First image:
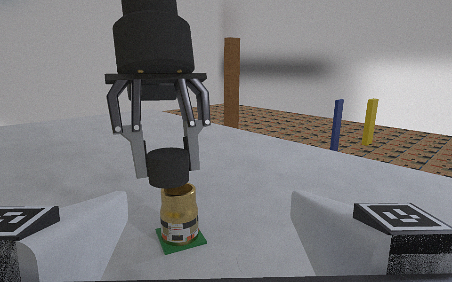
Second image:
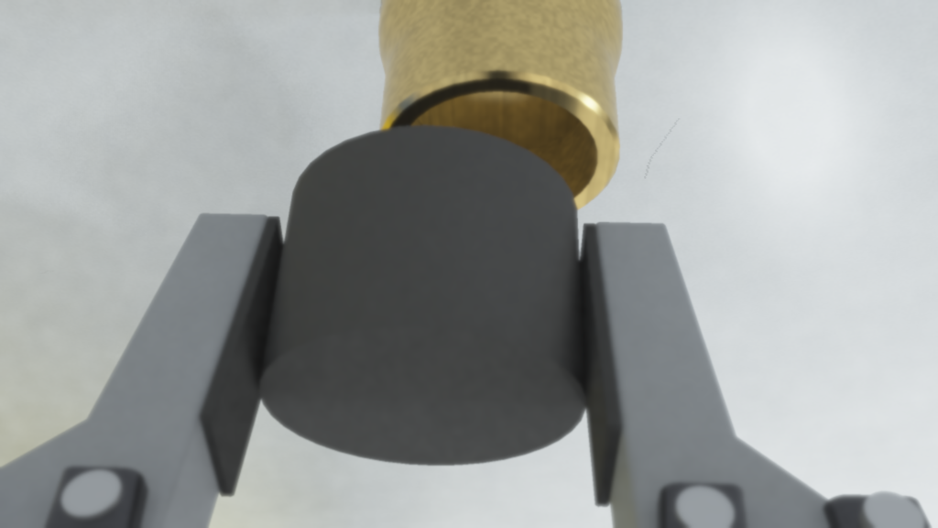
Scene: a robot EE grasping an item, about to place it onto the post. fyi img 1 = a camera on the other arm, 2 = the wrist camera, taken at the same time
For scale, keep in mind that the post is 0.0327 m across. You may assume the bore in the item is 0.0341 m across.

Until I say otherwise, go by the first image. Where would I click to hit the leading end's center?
(169, 180)
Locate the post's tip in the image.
(178, 188)
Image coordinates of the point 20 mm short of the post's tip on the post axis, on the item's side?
(177, 168)
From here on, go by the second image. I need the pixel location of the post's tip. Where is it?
(498, 162)
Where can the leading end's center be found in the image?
(434, 220)
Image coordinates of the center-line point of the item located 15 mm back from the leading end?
(428, 321)
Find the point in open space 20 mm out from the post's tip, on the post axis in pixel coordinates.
(496, 288)
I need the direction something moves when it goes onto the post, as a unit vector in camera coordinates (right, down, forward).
[0.03, -0.84, 0.54]
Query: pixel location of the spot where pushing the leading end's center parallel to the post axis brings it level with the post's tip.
(438, 160)
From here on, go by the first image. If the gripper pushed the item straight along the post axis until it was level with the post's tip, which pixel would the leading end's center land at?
(169, 190)
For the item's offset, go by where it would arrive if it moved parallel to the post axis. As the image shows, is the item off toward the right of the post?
No
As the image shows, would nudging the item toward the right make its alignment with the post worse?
No
